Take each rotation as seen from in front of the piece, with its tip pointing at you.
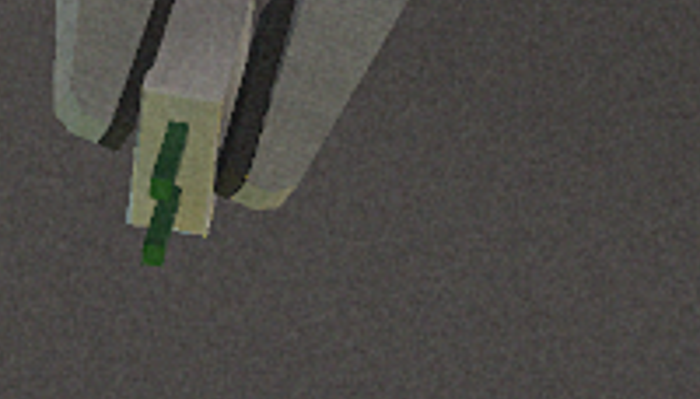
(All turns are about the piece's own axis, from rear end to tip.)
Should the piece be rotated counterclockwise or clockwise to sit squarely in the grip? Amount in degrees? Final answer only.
18.5° clockwise
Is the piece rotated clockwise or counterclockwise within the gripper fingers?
Counterclockwise
